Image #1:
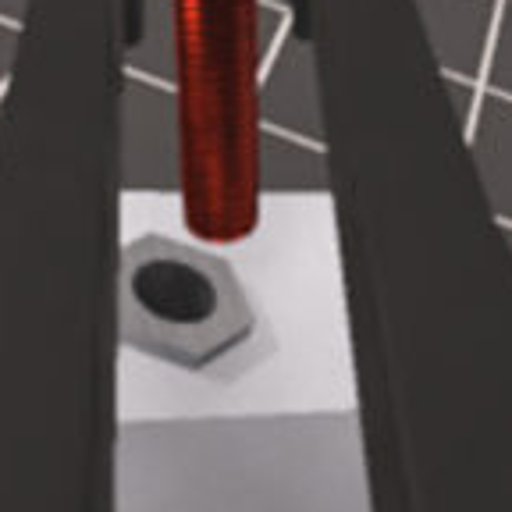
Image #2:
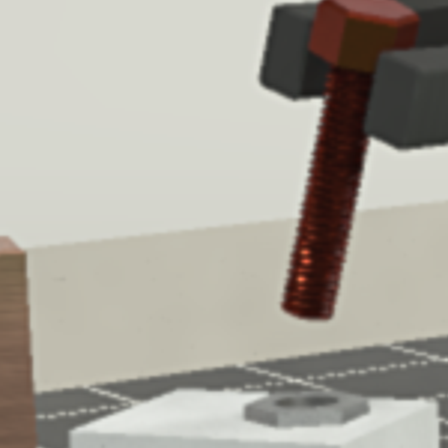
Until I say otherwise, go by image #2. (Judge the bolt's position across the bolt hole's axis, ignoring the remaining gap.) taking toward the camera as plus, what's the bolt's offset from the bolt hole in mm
-2.7 mm
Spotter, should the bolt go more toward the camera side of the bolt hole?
Yes
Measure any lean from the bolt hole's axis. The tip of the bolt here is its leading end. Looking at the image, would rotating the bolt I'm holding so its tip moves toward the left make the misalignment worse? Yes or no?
Yes
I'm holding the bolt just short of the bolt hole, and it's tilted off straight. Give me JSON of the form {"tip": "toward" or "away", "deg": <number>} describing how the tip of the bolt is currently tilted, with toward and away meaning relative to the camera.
{"tip": "away", "deg": 11}
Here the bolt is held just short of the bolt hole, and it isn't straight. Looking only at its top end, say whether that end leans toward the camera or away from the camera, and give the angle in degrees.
Toward the camera, 11°
